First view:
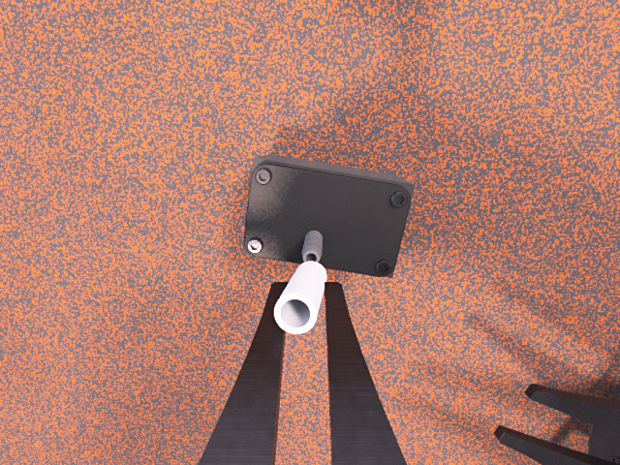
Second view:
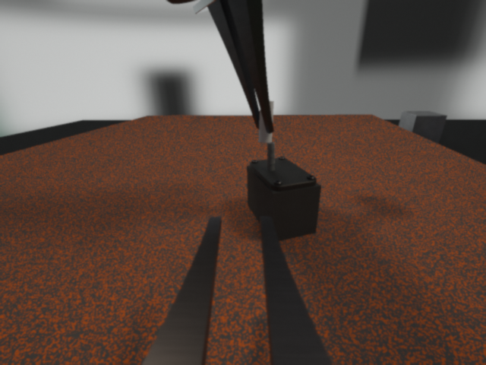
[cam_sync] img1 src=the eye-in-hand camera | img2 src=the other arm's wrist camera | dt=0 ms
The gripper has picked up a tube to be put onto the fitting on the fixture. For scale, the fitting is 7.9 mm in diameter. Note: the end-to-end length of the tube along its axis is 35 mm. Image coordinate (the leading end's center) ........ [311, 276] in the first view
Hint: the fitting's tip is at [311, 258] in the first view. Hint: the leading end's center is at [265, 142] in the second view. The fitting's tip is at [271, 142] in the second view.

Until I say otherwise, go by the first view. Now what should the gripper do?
Swing the tube's tail end 5° right and 5° to the far side, pivoting on its leading end. Move the tube 1 mm left and 6 mm to the near side. Then slide it straight on.
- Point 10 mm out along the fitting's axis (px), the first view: [309, 267]
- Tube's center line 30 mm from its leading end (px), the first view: [298, 306]
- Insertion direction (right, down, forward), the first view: [0.05, -0.26, 0.97]
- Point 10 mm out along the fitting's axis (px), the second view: [271, 132]
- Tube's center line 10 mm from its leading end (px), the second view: [265, 130]
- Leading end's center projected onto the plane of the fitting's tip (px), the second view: [265, 143]
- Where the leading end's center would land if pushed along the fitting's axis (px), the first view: [311, 274]
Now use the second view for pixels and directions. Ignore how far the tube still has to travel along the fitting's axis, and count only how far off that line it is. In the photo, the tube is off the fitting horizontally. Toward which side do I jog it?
The right side
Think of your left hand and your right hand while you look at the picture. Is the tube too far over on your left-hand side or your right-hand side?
It's too far over on the left-hand side.
